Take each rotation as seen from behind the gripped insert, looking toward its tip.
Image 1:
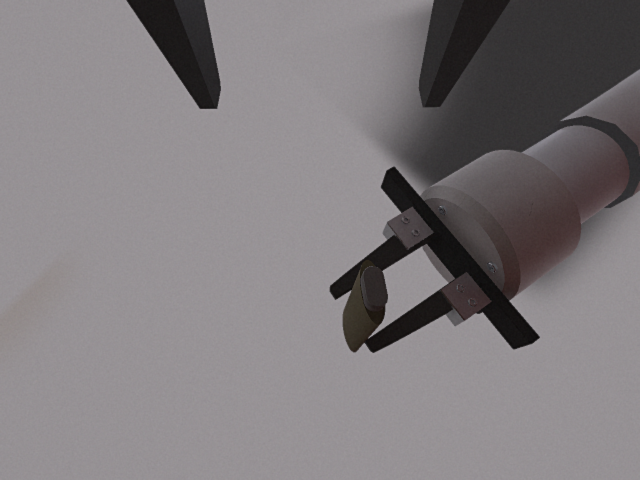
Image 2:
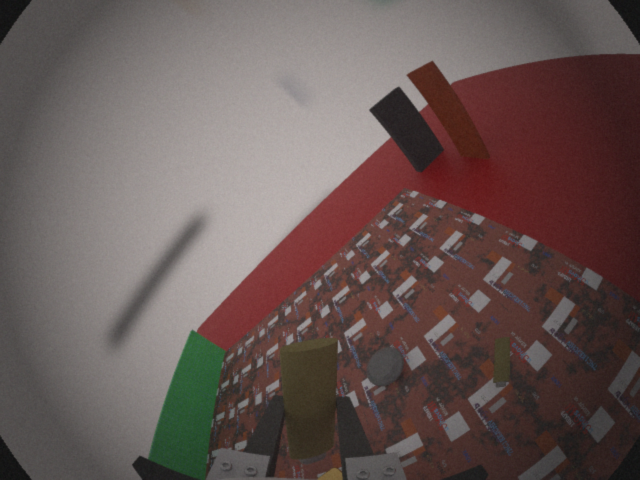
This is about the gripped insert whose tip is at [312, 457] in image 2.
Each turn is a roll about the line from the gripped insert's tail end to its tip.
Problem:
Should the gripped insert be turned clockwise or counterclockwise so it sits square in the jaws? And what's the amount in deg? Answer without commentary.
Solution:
clockwise, 26 deg

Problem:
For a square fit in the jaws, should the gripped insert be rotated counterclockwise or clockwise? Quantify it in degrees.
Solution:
clockwise, 26 deg
